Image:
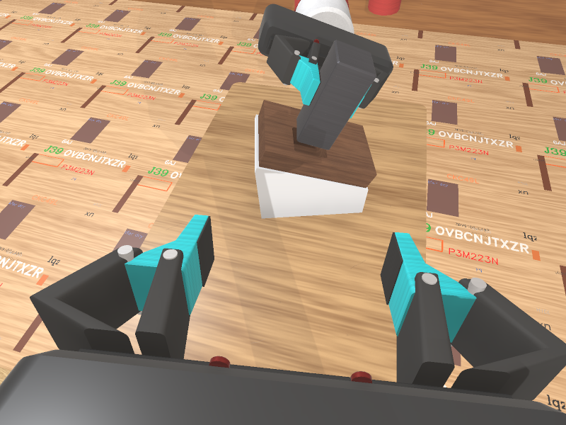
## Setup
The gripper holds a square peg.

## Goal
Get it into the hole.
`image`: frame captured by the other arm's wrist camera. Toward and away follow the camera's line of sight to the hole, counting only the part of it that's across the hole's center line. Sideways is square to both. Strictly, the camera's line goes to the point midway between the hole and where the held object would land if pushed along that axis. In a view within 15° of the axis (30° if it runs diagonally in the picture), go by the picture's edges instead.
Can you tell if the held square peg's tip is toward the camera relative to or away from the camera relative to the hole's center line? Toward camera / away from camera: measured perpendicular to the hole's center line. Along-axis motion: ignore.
away
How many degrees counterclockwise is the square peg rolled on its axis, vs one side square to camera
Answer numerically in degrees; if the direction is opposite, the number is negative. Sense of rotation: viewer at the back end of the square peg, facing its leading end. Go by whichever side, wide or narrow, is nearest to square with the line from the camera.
21
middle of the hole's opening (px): [309, 142]
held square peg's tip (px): [312, 134]
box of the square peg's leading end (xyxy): [297, 119, 328, 150]
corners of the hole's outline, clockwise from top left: [292, 127], [323, 134], [327, 158], [294, 151]
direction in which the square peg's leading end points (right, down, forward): [-0.33, 0.54, 0.77]
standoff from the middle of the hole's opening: 7.6 mm
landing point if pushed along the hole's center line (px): [309, 140]
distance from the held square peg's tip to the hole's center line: 2.8 mm
